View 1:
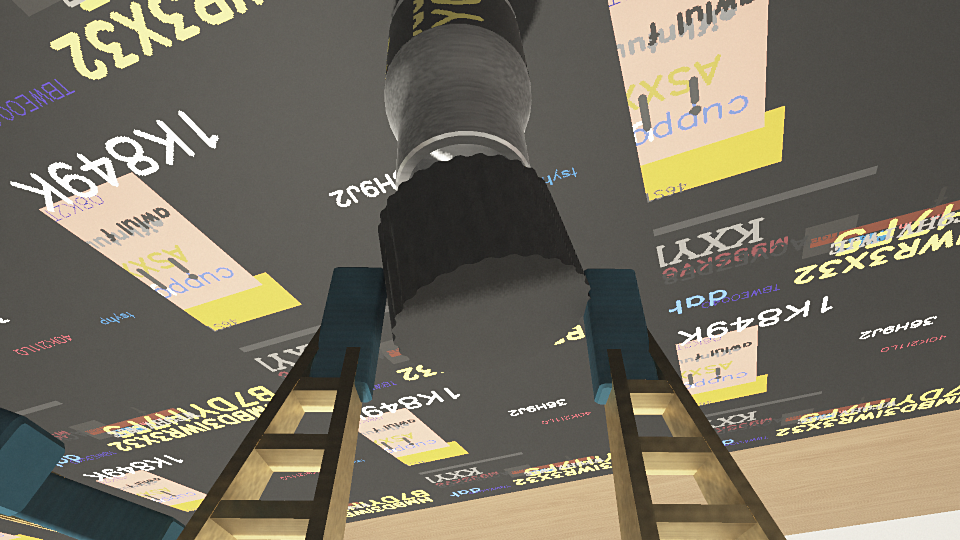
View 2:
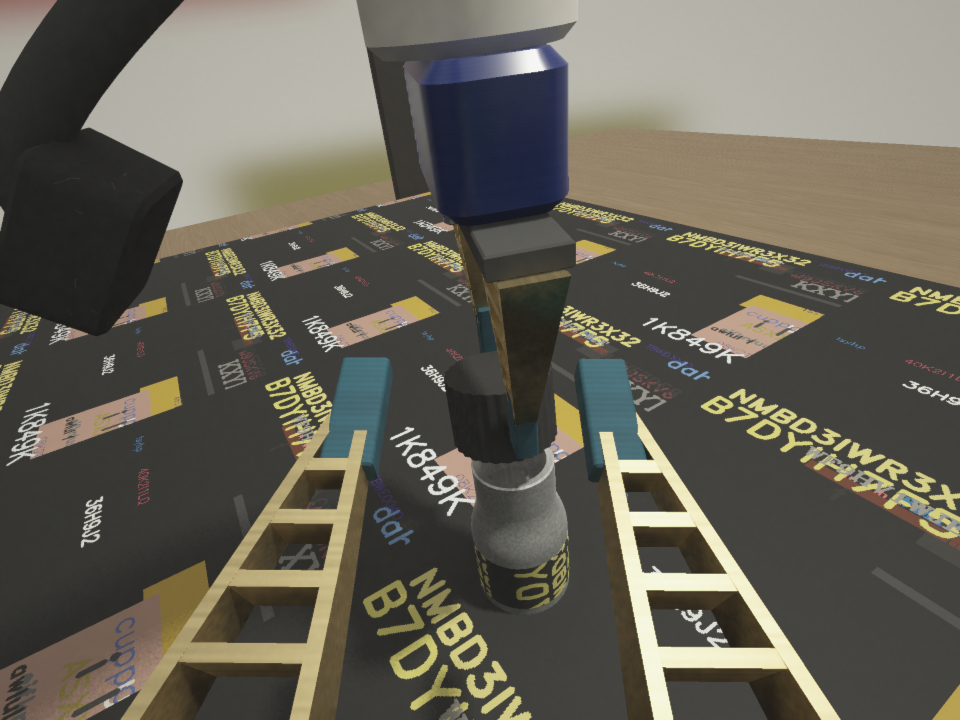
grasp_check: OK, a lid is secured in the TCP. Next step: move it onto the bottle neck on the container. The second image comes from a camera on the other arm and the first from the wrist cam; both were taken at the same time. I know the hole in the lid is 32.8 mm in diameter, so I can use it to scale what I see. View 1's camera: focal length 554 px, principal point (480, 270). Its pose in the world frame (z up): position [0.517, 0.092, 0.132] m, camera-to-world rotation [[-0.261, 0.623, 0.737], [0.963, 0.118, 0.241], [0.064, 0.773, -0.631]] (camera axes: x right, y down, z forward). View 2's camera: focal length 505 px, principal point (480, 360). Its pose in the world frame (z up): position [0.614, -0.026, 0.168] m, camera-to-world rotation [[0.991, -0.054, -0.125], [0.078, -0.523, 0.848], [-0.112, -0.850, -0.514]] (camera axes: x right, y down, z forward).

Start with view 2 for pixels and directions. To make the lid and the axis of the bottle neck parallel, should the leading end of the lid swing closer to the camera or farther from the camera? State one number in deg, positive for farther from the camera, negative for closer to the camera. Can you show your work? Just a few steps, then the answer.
If it were straight, the lid would be seen about 50° from end-on
It's seen about 59° from end-on
Its tail end leans 59 - 50 = 9° farther from the camera, so its leading end points closer to the camera
Answer: 9
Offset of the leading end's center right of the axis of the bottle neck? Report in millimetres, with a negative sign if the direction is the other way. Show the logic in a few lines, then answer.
Leading end at (505, 433), bottle neck at (512, 458)
Gap along the axis ≈ 12.6 mm
Pushed straight on, it lands at (508, 459)
Its miss has a component of 4.2 px left
Scale that way ≈ 2.66 px/mm
Offset = 4.2 / 2.66 = 1.6 mm
Answer: -1.6
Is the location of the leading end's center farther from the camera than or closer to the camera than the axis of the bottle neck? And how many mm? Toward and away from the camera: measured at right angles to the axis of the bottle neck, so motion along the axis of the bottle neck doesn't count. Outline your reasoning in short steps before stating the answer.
View 2: leading end at (505, 433), bottle neck at (512, 458)
View 1: leading end at (466, 223), bottle neck at (464, 189)
Let g be the gap along the axis, d the offset away from view 2's camera, and s the offset to the right in view 2
s ≈ -1.6 mm
In view 2 it looks 9.1 mm out along the axis: 0.74 g + 0.67 d = 9.1
In view 1 it looks 0.0 mm across the axis (right is positive): 0.98 d - 0.19 s = 0.0
Solving: g = 12.6 mm, d = -0.3 mm
Answer: 0.3 mm closer
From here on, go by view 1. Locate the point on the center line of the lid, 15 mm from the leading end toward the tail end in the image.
(481, 277)
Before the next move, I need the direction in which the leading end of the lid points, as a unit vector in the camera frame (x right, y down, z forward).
[-0.21, -0.76, 0.61]
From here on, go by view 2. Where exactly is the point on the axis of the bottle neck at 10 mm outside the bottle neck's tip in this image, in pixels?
(510, 438)
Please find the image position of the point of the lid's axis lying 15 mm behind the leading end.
(500, 397)
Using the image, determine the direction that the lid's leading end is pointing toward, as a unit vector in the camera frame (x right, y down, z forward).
[0.13, 0.92, 0.38]
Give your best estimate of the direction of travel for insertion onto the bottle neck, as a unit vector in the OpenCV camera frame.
[0.11, 0.85, 0.51]
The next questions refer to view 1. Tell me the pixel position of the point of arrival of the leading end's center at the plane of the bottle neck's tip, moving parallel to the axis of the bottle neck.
(464, 183)
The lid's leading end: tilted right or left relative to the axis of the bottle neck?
Left
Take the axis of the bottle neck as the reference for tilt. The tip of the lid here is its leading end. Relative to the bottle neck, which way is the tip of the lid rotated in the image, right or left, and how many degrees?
Left, 8 degrees
